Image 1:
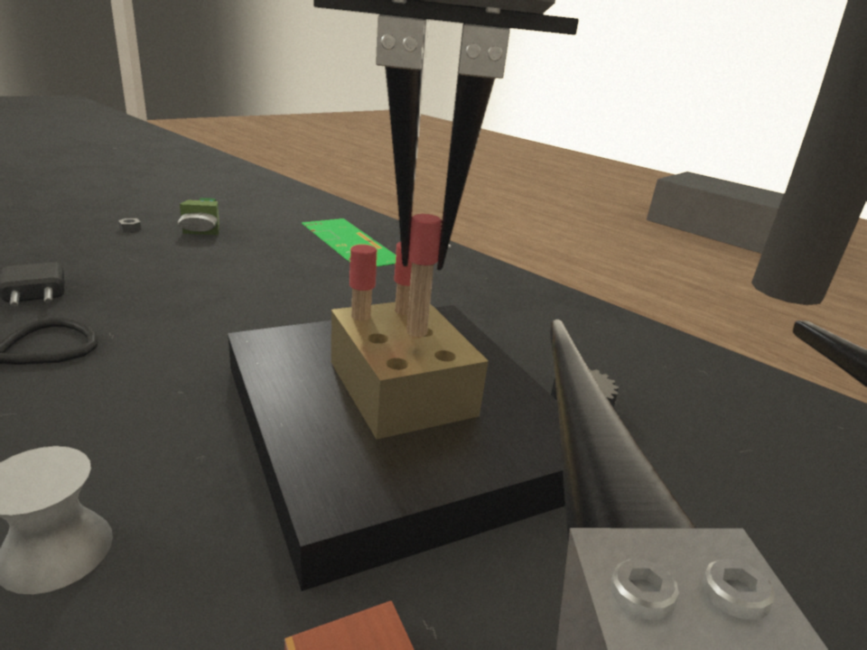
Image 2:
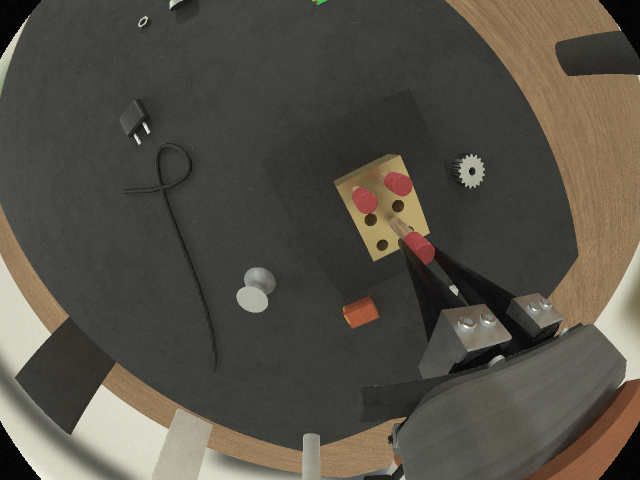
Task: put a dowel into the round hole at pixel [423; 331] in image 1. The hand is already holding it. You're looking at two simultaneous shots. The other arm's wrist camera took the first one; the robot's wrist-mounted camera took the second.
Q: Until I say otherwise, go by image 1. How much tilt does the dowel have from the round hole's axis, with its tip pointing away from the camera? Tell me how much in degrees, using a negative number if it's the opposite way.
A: 0
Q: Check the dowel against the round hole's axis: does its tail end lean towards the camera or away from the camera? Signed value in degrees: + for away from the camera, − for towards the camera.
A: 0
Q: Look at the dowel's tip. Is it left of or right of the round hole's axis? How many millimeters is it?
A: 3.2 mm left
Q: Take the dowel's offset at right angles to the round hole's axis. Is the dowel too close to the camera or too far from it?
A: Too close
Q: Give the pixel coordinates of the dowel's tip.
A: (416, 335)
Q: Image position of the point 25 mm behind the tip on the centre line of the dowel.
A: (420, 288)
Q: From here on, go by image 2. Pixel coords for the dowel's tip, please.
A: (394, 222)
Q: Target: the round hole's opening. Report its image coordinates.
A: (398, 206)
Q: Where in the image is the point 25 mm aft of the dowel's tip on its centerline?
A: (405, 233)
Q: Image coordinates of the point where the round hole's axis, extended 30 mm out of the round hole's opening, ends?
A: (412, 216)
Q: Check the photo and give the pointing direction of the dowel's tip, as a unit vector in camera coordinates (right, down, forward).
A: [0.01, -0.37, 0.93]
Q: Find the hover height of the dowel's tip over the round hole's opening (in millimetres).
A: 4.4
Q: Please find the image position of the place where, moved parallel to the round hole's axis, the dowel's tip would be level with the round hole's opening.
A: (393, 220)
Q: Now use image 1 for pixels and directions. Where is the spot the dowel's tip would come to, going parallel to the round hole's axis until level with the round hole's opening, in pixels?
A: (415, 342)
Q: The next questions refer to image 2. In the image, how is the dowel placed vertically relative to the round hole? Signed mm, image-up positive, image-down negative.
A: -12.2 mm
